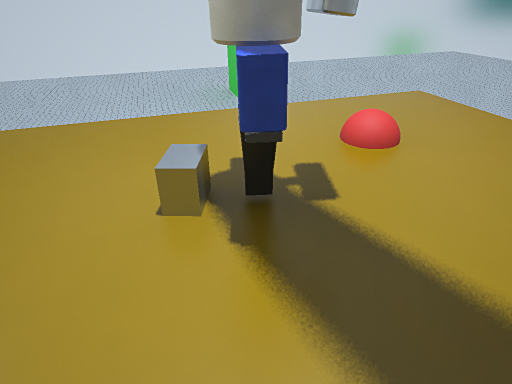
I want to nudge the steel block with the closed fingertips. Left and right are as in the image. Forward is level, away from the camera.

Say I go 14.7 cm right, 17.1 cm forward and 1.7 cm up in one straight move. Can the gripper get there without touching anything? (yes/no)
no
